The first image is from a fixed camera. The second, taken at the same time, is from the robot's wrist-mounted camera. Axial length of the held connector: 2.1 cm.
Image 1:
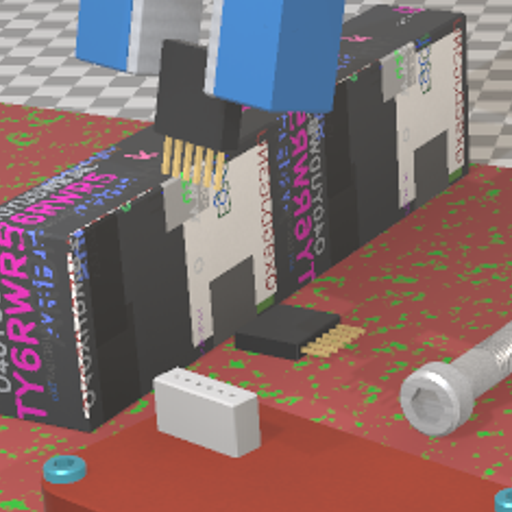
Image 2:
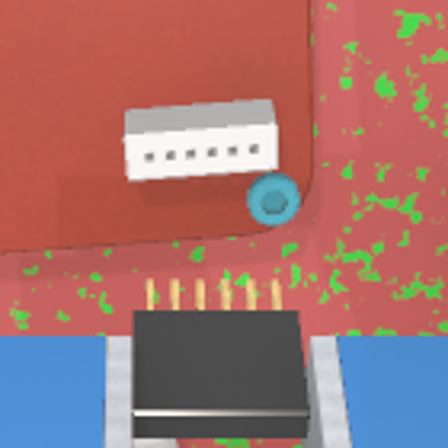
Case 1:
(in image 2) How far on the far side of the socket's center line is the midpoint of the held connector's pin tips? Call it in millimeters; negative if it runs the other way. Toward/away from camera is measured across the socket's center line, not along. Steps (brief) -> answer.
Image 2: tip at (212, 282), socket at (201, 153)
Image 1: tip at (190, 181), socket at (204, 385)
Let g be the gap along the axis, d the offset away from image 2's camera, and s the offset to the right in image 2
s ≈ 0.1 mm
In image 2 it looks 13.0 mm out along the axis: 0.36 g + 0.93 d = 13.0
In image 1 it looks 31.9 mm out along the axis: 0.92 g + 0.28 d + 0.29 s = 31.9
Solving: g = 34.4 mm, d = 0.6 mm
Final answer: 0.6
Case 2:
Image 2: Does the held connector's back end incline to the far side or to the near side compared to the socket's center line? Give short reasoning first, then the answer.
If it were straight, the held connector would be seen about 26° from end-on
It's seen about 40° from end-on
Its back end leans 40 - 26 = 14° to the far side, so its tip points to the near side
Final answer: Far side
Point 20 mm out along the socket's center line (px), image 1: (195, 270)
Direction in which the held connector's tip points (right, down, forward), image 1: [-0.13, 0.94, 0.32]
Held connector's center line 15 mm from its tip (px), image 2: (218, 384)
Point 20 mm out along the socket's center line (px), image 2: (206, 219)
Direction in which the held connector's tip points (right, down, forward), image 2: [0.00, -0.71, 0.70]
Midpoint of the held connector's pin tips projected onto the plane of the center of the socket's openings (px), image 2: (202, 159)
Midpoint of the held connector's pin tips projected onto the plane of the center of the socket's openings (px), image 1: (207, 383)
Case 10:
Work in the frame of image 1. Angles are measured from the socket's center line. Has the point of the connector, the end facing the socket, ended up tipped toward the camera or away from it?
Toward the camera
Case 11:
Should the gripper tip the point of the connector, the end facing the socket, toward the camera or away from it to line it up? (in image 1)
Away from it
